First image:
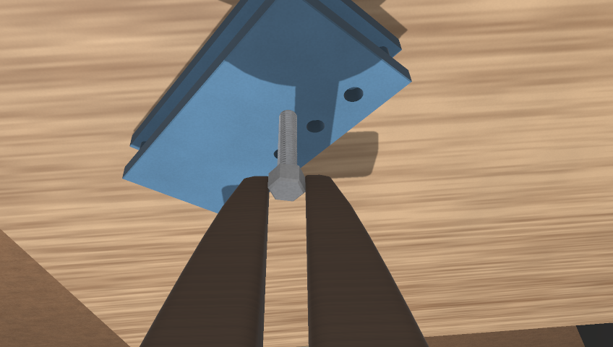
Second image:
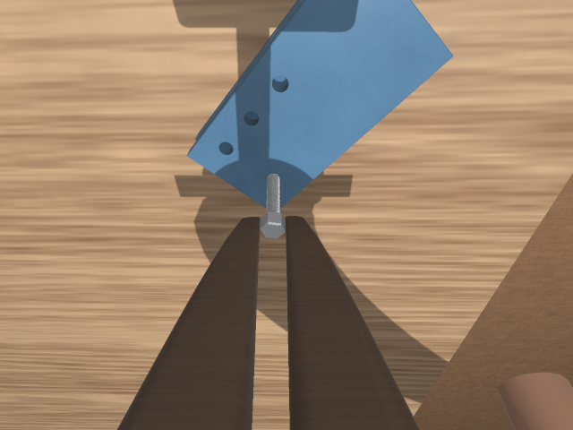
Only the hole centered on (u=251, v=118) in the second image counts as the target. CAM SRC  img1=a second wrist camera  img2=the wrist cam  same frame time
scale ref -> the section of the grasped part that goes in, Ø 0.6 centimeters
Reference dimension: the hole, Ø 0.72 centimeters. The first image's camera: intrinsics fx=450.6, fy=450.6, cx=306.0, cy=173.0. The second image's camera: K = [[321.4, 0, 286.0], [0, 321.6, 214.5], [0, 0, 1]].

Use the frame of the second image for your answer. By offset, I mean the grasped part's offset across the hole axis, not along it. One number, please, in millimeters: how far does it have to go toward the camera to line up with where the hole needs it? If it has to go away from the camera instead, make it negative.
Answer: +19.4 mm

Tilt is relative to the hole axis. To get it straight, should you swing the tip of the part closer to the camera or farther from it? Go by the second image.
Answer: farther

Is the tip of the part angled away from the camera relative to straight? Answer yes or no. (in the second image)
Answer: no
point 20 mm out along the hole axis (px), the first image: (319, 166)
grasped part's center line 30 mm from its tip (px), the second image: (272, 226)
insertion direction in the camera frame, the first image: [-0.07, -0.79, 0.61]
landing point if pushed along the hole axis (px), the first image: (286, 84)
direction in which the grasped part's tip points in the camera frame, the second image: [-0.02, -0.73, 0.69]

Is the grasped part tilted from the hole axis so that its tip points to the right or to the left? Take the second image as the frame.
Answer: left

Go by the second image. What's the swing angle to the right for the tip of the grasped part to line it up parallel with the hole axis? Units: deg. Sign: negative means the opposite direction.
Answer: 4
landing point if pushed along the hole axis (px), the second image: (275, 160)
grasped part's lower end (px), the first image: (288, 116)
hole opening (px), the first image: (315, 126)
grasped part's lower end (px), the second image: (273, 178)
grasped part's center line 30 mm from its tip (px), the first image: (286, 183)

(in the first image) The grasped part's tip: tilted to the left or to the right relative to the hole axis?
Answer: right

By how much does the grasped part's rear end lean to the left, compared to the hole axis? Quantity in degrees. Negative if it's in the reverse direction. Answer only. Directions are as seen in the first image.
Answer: 2

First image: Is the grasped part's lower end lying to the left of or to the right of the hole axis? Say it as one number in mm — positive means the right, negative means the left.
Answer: -9.5

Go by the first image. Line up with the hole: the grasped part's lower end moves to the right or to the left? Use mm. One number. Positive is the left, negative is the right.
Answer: -9.5
